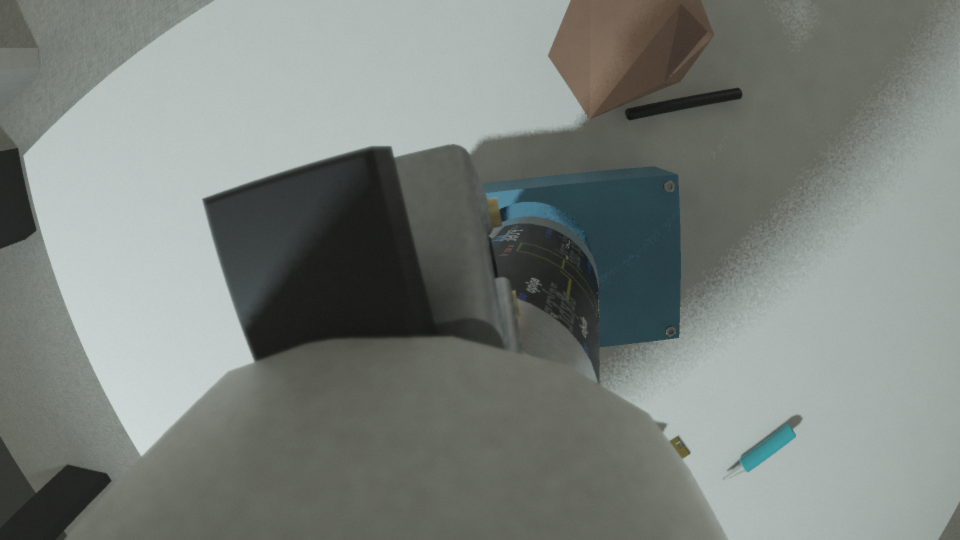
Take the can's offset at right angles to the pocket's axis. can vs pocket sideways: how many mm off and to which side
1.1 mm, right

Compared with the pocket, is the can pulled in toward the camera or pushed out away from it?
Pulled in

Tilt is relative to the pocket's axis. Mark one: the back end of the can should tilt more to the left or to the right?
right
